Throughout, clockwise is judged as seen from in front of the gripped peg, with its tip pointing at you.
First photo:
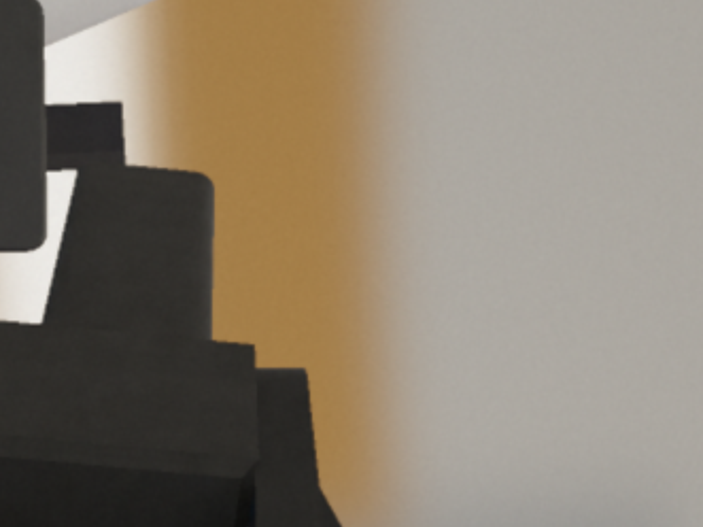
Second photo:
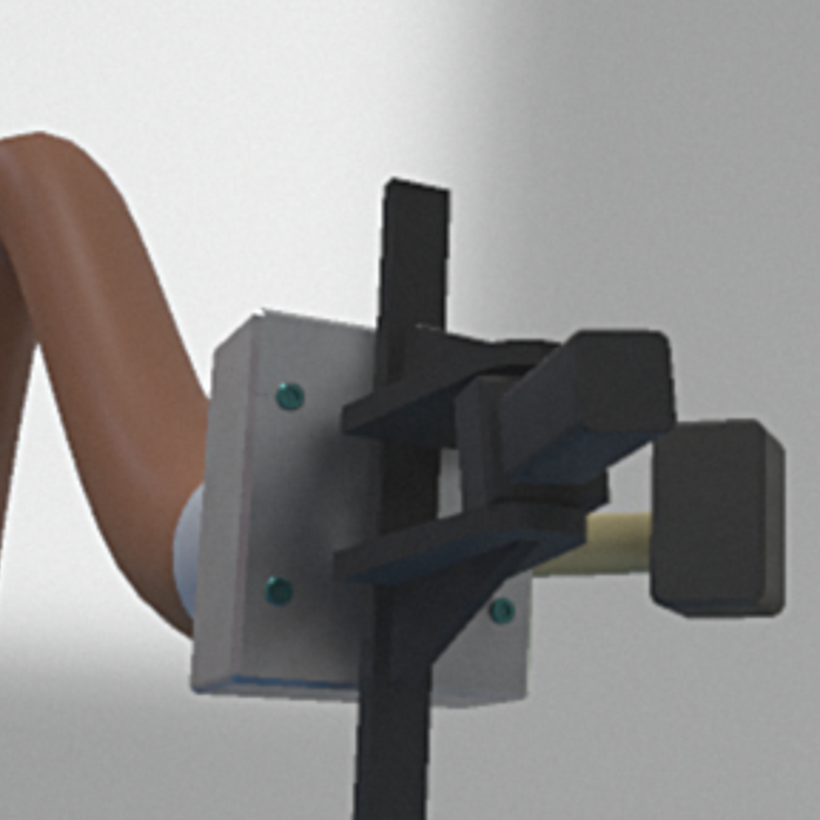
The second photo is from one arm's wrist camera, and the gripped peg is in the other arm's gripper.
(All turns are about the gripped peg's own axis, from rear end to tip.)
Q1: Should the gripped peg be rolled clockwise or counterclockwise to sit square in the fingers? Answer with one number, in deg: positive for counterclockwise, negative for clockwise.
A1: -6
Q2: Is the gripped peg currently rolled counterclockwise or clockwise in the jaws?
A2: Counterclockwise
